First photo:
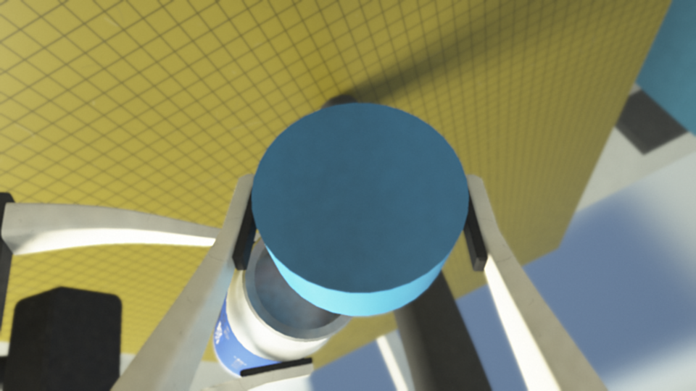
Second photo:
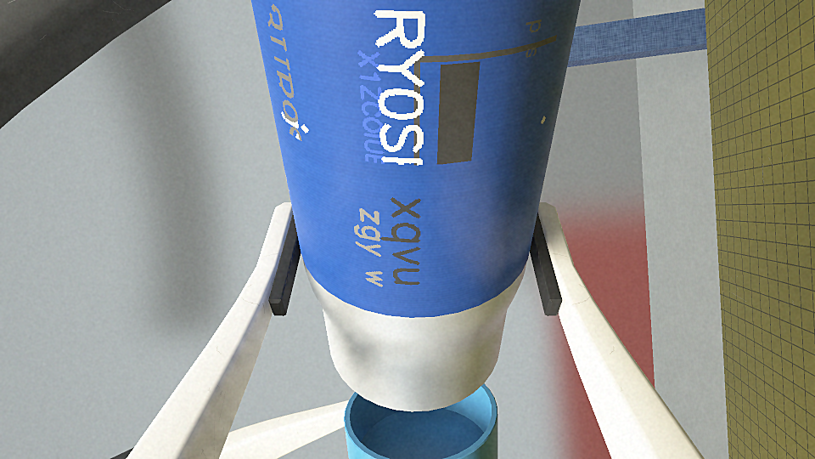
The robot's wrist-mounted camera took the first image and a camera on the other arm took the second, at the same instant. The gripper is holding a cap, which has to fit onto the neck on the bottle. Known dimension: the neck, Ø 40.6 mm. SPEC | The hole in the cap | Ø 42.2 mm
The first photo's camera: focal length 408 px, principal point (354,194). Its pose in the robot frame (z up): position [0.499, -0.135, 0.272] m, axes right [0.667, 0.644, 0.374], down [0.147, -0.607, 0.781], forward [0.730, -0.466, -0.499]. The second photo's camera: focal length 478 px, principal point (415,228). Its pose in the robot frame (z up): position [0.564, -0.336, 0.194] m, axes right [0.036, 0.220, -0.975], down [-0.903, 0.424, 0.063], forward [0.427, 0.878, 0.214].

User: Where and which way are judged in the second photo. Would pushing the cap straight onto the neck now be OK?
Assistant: No. Tilt the cap's rear end 4 degrees left and 21 degrees away from the camera, pivoting on its leading end. Move the cap 1.6 mm left and 4.4 mm towards the camera. Then guide it straight on.
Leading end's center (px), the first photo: (359,224)
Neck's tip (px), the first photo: (306,277)
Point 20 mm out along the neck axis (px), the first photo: (323,257)
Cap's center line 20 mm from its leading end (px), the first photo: (359,186)
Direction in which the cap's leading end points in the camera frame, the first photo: [0.01, 0.47, 0.88]
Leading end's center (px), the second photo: (420,407)
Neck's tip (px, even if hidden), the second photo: (415,335)
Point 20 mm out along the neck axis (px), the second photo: (414,383)
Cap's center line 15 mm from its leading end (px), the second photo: (423,447)
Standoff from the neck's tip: 39.1 mm
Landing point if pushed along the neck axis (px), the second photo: (421,321)
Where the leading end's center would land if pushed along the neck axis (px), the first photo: (317,270)

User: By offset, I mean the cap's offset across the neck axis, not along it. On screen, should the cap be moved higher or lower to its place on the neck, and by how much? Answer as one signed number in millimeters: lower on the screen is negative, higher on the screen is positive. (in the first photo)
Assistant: -2.6 mm

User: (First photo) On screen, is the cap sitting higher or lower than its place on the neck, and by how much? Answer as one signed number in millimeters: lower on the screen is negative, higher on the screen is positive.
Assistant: +2.6 mm
